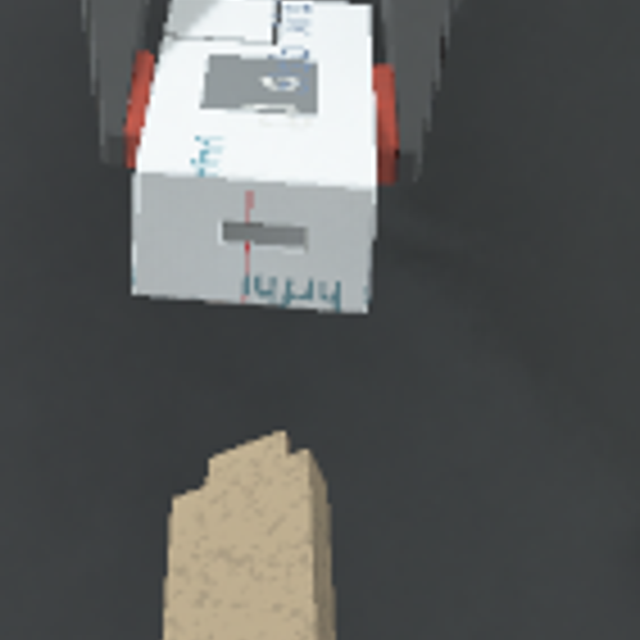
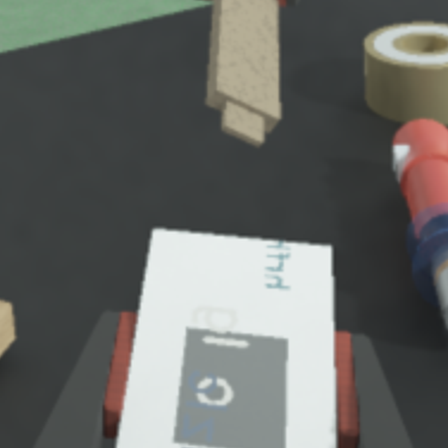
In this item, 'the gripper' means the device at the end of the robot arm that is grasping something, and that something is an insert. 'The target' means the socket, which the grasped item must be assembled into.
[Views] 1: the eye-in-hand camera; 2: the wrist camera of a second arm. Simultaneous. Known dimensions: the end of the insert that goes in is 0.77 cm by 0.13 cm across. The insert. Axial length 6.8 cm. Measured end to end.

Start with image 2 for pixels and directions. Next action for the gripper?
Tilt the insert's tail end 2° right, pivoting on its tip. Roll it 27° clockwise, as seen from its tail end. Move the insert 4 mm towards the camera. Then push it straight in.
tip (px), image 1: [249, 449]
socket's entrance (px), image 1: [262, 236]
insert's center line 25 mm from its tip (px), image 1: [248, 629]
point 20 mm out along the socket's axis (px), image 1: [255, 333]
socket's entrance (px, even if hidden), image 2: [232, 269]
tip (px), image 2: [242, 136]
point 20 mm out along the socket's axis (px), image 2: [240, 172]
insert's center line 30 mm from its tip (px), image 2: [244, 33]
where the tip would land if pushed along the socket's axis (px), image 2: [230, 289]
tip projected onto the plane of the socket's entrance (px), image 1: [262, 271]
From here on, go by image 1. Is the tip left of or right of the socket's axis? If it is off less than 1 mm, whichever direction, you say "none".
none
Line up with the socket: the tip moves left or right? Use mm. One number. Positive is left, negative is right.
0
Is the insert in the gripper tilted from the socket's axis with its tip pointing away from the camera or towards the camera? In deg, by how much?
0°
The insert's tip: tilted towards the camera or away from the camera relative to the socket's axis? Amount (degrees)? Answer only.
0°
